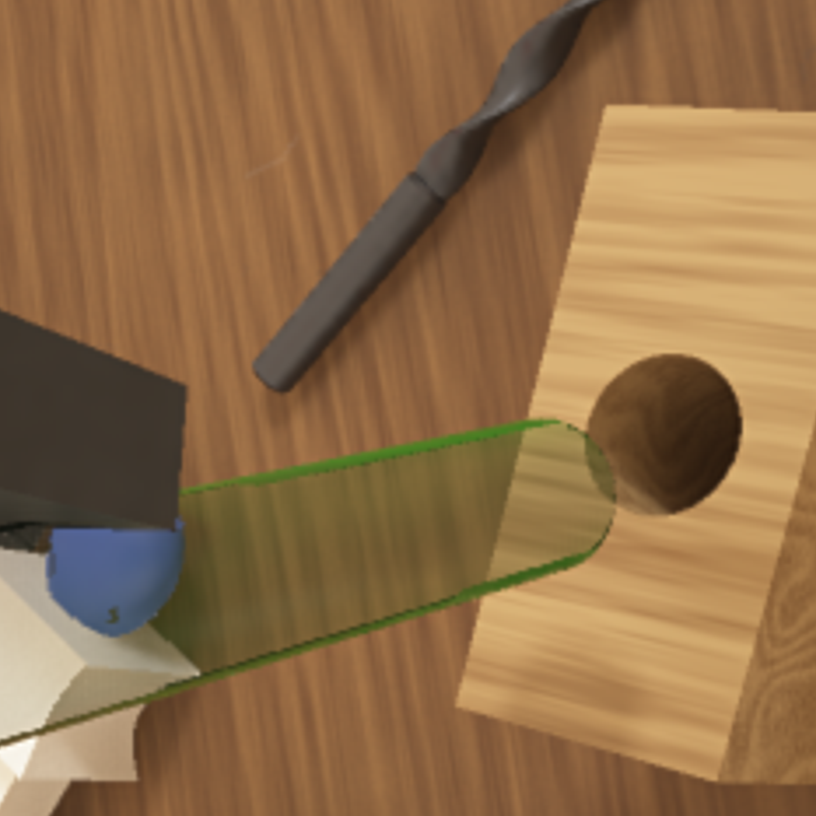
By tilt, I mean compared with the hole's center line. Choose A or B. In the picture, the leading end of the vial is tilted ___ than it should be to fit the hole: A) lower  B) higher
B
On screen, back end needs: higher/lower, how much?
Higher, 14°
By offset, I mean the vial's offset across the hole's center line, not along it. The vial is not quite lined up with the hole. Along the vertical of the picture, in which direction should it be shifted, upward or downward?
Upward
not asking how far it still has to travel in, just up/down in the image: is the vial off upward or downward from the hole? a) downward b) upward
a
